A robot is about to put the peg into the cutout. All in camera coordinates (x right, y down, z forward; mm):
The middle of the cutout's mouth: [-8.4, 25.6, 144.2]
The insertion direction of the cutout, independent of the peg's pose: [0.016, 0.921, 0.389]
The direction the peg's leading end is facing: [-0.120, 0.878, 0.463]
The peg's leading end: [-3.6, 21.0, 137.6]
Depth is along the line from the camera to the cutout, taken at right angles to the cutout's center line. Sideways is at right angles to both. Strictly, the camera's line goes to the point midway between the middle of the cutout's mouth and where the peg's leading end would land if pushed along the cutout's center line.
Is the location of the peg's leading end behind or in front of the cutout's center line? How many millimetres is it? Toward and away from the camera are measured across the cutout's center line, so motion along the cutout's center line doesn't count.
In front, 4.6 mm
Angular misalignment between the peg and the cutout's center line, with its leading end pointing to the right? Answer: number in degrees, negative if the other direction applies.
-7
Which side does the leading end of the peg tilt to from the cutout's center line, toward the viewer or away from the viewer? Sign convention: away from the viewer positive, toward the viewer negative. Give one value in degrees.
5
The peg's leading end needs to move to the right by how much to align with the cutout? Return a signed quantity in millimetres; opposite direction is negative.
-4.7
